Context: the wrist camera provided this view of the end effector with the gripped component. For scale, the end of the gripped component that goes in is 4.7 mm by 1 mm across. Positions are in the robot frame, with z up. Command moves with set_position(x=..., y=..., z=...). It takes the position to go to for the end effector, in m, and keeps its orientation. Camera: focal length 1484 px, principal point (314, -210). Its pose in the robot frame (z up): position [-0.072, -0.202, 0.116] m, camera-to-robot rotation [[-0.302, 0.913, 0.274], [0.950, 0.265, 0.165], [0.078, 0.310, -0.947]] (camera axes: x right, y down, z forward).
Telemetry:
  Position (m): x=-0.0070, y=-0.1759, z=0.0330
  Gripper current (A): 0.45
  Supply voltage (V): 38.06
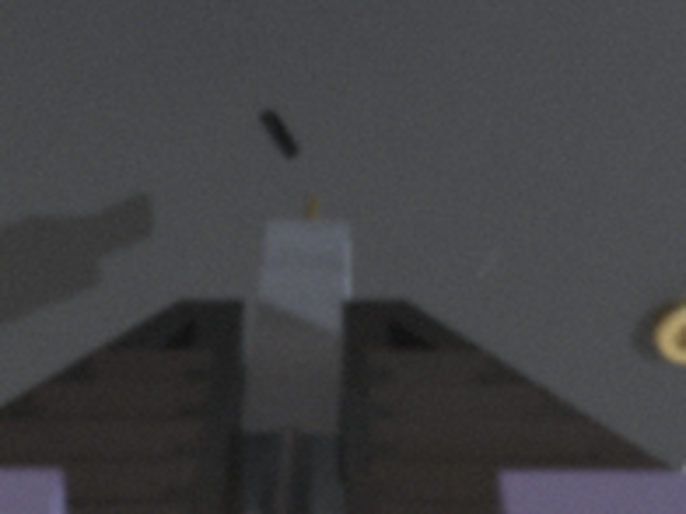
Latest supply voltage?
38.06 V

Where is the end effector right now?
x=-0.0070, y=-0.1759, z=0.0330

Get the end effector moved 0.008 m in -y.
set_position(x=-0.0070, y=-0.1839, z=0.0330)
